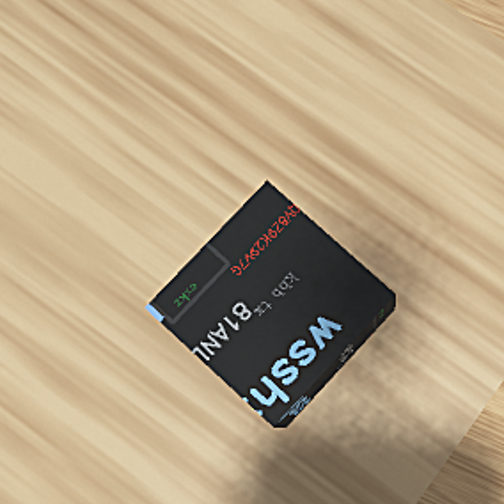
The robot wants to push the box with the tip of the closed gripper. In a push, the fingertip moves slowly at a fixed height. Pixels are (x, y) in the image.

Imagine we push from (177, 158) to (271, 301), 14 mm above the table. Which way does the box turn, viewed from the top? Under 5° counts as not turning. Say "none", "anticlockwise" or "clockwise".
none
